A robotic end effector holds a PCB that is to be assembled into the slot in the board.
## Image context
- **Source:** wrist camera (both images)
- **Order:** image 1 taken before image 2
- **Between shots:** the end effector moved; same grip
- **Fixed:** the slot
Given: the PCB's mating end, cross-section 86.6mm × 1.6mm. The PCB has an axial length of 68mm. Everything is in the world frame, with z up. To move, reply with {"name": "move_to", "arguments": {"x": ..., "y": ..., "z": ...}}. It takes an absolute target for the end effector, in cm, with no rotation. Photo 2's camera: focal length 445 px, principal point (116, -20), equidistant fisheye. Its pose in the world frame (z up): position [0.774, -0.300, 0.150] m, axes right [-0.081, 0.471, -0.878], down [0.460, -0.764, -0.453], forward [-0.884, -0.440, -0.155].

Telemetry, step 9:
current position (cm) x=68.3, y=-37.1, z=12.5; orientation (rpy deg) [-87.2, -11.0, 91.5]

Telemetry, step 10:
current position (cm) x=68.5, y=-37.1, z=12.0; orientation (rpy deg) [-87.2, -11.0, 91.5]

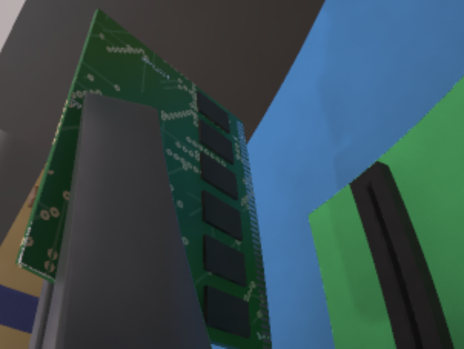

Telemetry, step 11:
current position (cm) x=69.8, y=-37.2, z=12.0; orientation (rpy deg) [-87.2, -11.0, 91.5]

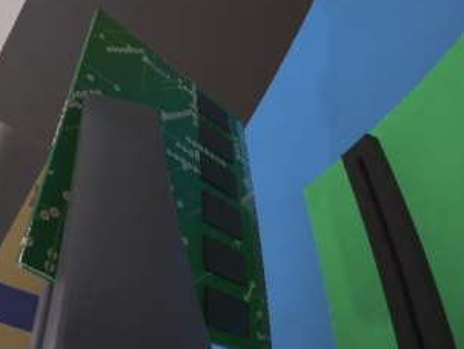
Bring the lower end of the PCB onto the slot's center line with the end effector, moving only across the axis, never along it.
{"name": "move_to", "arguments": {"x": 71.7, "y": -35.4, "z": 12.0}}
